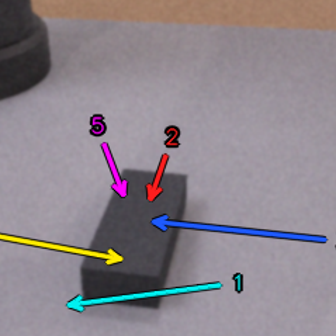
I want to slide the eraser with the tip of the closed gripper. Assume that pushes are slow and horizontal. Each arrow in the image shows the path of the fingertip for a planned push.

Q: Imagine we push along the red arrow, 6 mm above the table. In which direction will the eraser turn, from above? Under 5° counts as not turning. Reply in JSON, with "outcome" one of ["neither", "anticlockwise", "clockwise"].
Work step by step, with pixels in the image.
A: The push goes from (165, 156) to (150, 198).
In the image, it goes mostly down.
The center of mass is at (139, 232).
The push's line passes through the center of mass.
Pushing down, through the center of mass, slides it with almost no turn.
Answer: {"outcome": "neither"}
